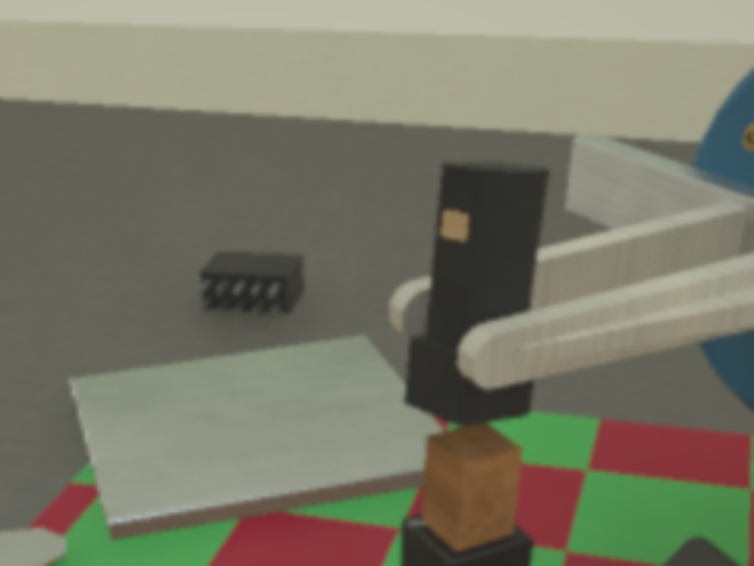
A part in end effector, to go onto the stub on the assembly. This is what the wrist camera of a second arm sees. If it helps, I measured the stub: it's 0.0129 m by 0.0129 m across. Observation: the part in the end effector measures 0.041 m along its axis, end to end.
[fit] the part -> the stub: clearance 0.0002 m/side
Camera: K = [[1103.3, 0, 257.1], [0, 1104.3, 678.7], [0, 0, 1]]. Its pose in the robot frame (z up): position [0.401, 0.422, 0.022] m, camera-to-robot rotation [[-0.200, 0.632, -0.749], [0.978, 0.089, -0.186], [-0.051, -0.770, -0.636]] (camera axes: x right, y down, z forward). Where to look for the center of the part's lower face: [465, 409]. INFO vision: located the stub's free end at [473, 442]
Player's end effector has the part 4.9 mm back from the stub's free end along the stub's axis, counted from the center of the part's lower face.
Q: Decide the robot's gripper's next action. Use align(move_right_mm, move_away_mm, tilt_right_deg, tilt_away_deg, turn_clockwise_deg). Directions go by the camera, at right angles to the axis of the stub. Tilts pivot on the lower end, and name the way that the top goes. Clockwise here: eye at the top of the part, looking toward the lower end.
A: align(1.9, -3.0, -3, -11, 6)
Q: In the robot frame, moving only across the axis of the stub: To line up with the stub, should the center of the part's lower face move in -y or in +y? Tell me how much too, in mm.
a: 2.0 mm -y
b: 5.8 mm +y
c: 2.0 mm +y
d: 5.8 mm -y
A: c
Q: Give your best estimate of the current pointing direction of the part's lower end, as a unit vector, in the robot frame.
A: [0.19, -0.04, -0.98]
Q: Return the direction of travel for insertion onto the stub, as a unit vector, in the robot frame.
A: [0.00, 0.00, -1.00]
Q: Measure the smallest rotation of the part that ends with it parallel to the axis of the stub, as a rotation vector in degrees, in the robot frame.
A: [2, 11, 0]
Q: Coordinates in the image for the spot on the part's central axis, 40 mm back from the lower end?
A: [494, 174]
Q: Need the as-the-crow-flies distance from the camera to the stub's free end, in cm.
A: 21.5 cm
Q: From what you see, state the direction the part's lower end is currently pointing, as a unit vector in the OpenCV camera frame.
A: [-0.03, 0.87, 0.49]
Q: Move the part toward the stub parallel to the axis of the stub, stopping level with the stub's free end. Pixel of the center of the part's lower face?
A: [464, 434]
